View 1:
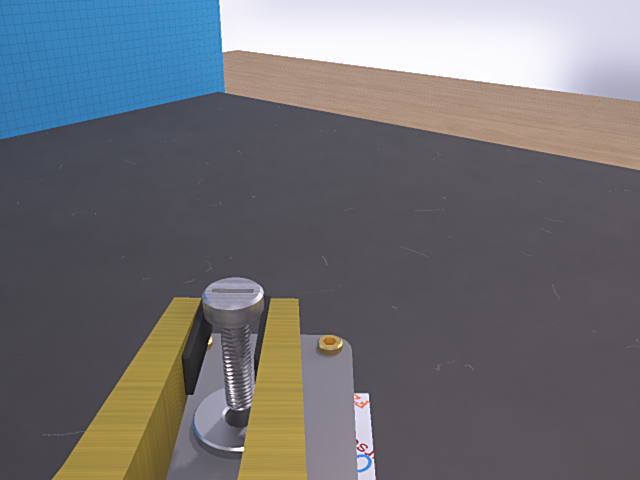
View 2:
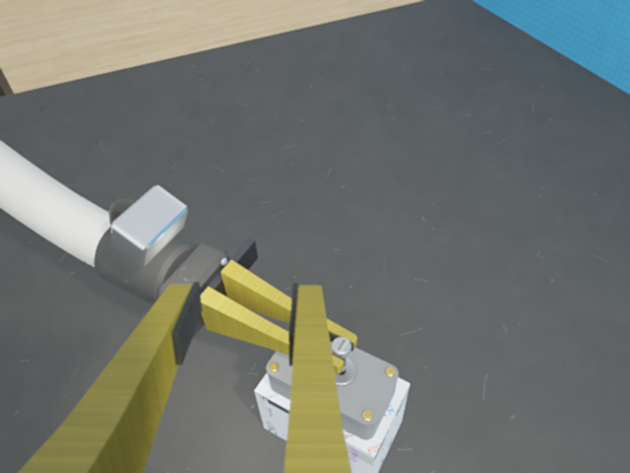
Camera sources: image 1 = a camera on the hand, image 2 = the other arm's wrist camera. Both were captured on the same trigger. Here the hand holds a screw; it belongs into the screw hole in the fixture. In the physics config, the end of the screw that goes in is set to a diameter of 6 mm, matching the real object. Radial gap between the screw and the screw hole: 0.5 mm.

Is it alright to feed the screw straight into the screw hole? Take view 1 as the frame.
Yes. It's lined up and straight, so push it straight in.

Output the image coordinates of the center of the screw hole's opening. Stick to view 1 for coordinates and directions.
(241, 413)

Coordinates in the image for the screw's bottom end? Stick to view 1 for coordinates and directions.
(240, 401)

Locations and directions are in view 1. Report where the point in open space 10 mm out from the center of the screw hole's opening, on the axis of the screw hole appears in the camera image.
(239, 374)

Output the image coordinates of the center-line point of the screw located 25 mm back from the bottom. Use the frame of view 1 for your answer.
(233, 296)

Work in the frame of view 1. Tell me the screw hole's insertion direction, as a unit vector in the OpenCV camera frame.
[-0.01, 0.90, 0.43]

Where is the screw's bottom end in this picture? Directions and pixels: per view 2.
(341, 367)

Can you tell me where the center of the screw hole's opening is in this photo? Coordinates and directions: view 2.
(341, 369)

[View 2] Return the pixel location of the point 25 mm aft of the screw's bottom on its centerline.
(341, 346)

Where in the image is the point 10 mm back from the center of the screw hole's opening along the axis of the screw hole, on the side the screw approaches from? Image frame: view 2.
(341, 361)

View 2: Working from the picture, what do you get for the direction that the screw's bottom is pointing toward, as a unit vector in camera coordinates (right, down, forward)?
[0.04, 0.69, 0.72]

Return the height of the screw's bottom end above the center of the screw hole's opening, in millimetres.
2.9 mm

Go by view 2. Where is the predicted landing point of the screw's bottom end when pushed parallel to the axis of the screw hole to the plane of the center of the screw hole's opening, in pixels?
(341, 369)

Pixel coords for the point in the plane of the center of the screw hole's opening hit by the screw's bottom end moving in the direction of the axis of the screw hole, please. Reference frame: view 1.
(241, 412)
